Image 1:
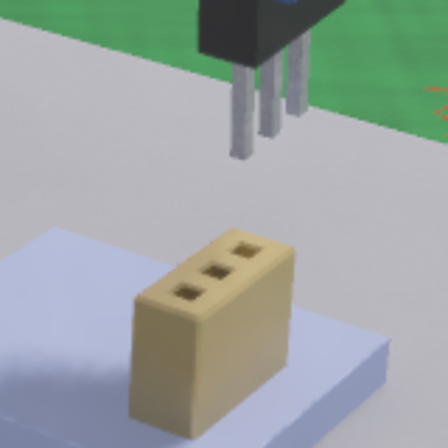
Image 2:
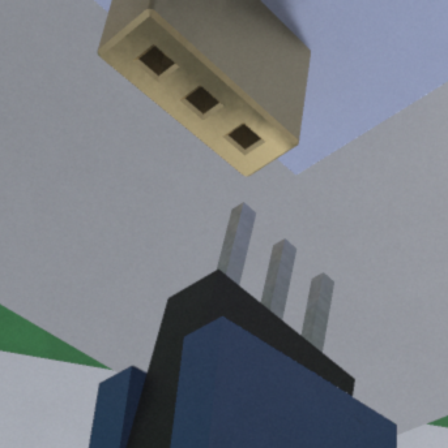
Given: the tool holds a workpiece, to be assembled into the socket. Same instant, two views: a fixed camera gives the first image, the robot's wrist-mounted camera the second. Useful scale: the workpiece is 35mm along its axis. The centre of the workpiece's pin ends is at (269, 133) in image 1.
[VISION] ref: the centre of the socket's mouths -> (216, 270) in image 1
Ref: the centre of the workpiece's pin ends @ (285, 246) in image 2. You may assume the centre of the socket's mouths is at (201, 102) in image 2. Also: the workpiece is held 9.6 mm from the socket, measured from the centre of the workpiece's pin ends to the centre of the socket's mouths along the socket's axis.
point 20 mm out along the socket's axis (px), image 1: (228, 69)
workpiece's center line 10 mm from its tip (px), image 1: (272, 36)
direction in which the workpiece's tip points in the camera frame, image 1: [0.01, 0.85, 0.52]
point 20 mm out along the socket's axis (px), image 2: (166, 278)
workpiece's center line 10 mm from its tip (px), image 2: (267, 331)
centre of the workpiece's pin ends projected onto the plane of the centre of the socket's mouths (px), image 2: (295, 170)
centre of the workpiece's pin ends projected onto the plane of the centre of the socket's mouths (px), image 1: (263, 224)

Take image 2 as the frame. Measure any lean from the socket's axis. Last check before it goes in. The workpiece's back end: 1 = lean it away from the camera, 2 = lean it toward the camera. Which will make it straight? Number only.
1

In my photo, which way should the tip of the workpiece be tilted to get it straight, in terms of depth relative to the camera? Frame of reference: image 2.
Toward the camera

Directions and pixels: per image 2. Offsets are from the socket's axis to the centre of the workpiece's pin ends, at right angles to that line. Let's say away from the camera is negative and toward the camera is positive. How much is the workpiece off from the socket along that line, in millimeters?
-5.3 mm

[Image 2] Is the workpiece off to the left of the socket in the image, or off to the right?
It's off to the right.

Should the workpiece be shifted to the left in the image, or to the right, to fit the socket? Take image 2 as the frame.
It should be shifted to the left.

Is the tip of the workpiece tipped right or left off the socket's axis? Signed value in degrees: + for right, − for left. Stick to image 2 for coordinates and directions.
3

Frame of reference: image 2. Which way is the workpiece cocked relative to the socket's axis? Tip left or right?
right

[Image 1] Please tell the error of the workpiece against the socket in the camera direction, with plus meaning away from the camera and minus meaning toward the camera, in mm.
+9.8 mm

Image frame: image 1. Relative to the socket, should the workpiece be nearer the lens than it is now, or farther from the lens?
Nearer
